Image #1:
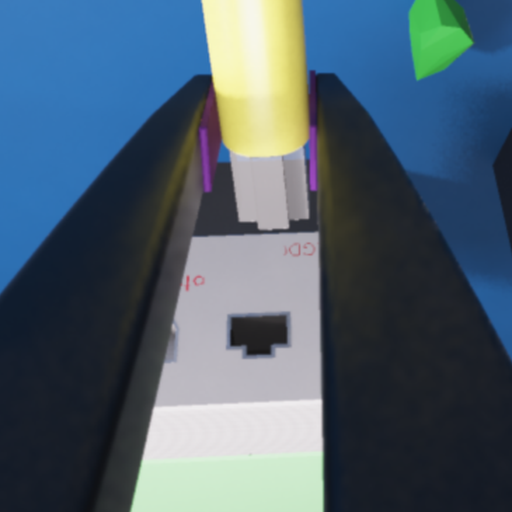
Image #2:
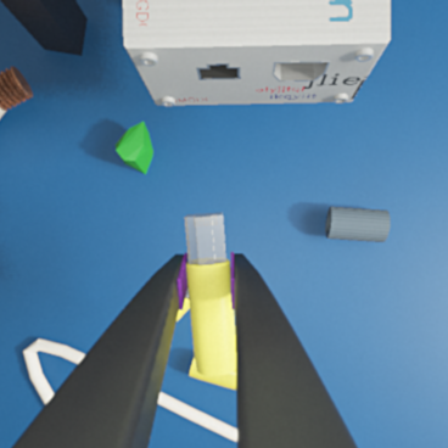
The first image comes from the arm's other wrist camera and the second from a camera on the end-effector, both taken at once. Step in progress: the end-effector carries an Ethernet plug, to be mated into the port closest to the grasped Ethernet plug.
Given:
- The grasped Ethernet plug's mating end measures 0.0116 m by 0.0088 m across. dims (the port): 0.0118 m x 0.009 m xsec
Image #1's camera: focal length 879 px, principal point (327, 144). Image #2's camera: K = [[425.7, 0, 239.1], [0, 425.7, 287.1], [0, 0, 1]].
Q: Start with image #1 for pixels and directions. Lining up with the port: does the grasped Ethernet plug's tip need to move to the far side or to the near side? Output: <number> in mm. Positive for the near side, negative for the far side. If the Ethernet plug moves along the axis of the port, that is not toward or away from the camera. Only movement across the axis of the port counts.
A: -2

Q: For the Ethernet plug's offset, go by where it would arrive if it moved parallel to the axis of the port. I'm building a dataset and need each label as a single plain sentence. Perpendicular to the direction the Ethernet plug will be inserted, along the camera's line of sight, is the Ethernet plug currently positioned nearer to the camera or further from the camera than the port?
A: It is positioned nearer to the camera.

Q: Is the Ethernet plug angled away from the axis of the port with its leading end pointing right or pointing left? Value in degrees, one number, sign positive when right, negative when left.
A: +1

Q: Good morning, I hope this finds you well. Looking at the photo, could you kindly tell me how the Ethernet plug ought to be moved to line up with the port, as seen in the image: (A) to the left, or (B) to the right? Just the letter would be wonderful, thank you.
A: A

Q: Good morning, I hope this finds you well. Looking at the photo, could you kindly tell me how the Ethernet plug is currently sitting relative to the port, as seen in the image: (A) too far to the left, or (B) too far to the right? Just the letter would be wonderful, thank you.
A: B

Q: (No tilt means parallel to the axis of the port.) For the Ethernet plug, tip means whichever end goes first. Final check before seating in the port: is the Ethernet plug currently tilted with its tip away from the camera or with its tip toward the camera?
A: It is tilted with its tip 15° toward the camera.

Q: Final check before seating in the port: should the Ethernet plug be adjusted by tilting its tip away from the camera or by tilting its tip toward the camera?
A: It should be adjusted by tilting its tip 15° away from the camera.

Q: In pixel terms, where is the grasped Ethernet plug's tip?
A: (274, 208)

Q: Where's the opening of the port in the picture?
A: (258, 330)

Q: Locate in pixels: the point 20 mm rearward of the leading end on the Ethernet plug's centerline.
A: (264, 109)

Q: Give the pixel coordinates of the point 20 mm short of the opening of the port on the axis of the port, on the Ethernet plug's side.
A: (252, 279)

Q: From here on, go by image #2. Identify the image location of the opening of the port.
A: (219, 73)

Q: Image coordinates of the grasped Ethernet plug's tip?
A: (204, 214)

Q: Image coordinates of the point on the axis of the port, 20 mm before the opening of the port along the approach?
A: (220, 138)

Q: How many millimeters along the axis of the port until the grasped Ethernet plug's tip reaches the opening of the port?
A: 44 mm

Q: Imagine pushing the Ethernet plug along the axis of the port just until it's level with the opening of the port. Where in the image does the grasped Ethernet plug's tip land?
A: (202, 72)

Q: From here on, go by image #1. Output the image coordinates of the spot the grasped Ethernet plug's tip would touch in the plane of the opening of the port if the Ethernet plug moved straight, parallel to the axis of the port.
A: (284, 334)

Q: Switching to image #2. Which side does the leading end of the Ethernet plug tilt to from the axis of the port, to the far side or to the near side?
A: Near side
